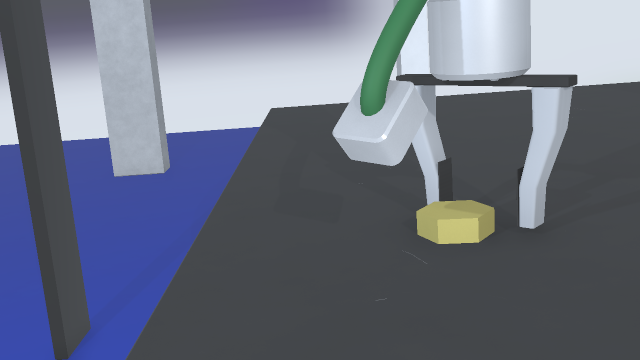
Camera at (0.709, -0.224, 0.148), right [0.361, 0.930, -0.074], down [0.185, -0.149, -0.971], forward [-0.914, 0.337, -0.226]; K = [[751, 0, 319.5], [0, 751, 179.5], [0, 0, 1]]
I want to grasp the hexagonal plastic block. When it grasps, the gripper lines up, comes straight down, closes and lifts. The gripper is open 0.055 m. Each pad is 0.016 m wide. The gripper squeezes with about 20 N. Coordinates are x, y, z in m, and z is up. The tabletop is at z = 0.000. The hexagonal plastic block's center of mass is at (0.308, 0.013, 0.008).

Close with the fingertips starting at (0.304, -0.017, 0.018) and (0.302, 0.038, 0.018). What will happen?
The fingers miss it, and close on air.
